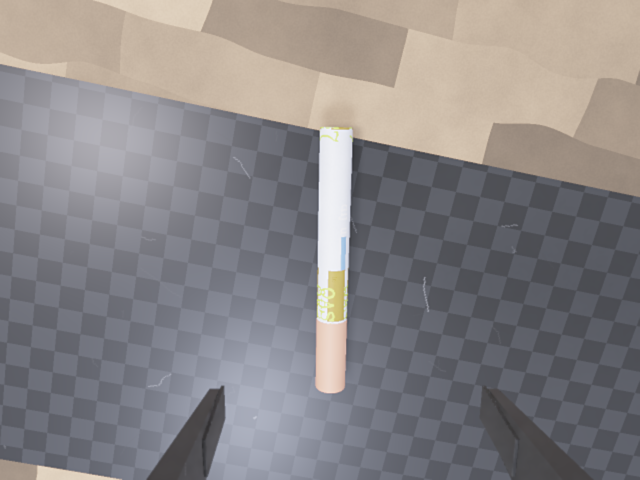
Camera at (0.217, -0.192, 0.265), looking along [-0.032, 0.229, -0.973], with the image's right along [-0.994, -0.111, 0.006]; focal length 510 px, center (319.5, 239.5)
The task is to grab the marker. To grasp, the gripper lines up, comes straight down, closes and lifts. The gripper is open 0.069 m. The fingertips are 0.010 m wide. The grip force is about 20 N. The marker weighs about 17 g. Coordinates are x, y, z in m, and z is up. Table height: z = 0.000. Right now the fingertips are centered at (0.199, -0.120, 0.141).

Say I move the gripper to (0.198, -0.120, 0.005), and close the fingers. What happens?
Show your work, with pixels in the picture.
Open fingertips: (272, 262) and (402, 262)
Their height above the table: 0.005 m
Way in: clear.
The fingers overlap it by 0.011 m from their tips.
Width at the pads: 0.015 m
Once gripped, the pads press on it head-on.
Weight: about 17 g
Center of mass: (333, 264), 0.000 m horizontally from the middle of where it's gripped
The pads can hold that.
Answer: It's held firmly, and lifts cleanly.

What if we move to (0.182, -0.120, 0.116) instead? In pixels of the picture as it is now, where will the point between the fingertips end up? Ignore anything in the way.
(401, 365)

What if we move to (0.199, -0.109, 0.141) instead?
(348, 436)
